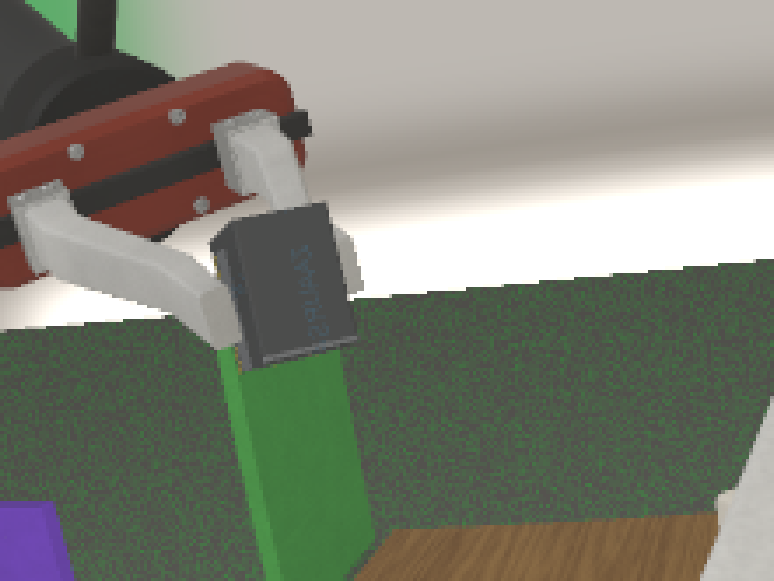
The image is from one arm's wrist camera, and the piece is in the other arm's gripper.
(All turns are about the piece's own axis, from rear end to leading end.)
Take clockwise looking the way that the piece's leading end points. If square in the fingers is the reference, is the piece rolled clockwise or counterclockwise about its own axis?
counterclockwise
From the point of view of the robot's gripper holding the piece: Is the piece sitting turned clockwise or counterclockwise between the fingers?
counterclockwise
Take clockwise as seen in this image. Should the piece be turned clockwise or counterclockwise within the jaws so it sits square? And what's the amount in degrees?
counterclockwise, 9.2 degrees
